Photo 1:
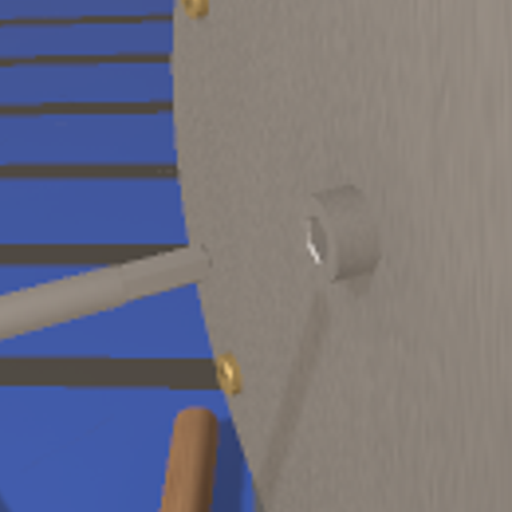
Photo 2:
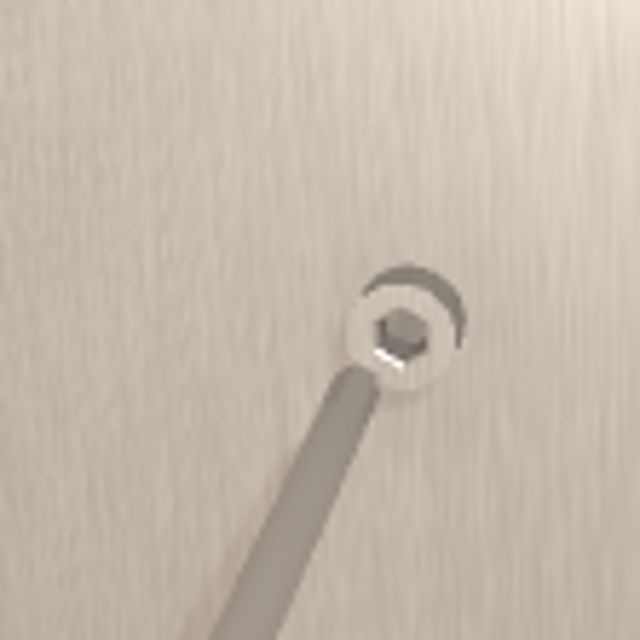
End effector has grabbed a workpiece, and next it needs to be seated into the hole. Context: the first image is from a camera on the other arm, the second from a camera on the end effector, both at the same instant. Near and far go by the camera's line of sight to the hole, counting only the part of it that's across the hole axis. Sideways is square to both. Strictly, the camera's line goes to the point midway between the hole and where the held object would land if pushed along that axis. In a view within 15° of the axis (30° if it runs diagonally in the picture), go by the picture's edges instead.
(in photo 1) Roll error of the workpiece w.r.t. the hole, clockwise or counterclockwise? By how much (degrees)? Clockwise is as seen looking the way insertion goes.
Hard to tell from this view: somewhere between 16° clockwise and 14° counterclockwise. I'd look again from closer, or from another side.
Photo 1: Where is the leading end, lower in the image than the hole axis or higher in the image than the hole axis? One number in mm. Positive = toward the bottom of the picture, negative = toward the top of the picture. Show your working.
Leading end at (204, 261), hole at (316, 239)
Gap along the axis ≈ 12.6 mm
Pushed straight in, it lands at (310, 234)
Its miss has a component of 6.6 px toward the top of the picture
Scale that way ≈ 9.14 px/mm
Offset = 6.6 / 9.14 = 0.7 mm
Final answer: -0.7
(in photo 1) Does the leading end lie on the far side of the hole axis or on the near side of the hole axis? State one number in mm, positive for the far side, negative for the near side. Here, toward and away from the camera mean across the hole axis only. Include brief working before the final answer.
Photo 1: leading end at (204, 261), hole at (316, 239)
Photo 2: leading end at (357, 384), hole at (401, 337)
Let g be the gap along the axis, d the offset away from photo 1's camera, and s the offset downward in photo 1
s ≈ -0.7 mm
In photo 1 it looks 12.1 mm out along the axis: 0.92 g + 0.39 d = 12.1
In photo 2 it looks 5.3 mm out along the axis: 0.37 g + 0.76 d + 0.53 s = 5.3
Solving: g = 12.6 mm, d = 1.3 mm
Final answer: 1.3
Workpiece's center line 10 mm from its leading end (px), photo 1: (117, 285)
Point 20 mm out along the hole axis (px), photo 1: (144, 284)
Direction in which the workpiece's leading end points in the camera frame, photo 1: [0.89, -0.21, 0.41]
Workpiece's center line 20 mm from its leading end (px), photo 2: (317, 473)
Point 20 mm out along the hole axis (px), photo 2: (358, 417)
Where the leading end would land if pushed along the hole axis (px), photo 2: (384, 336)
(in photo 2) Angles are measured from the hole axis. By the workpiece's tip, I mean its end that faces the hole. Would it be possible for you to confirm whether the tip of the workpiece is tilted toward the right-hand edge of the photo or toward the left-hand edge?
It is tilted toward the left-hand edge.
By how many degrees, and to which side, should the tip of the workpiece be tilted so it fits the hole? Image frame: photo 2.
2° to the right
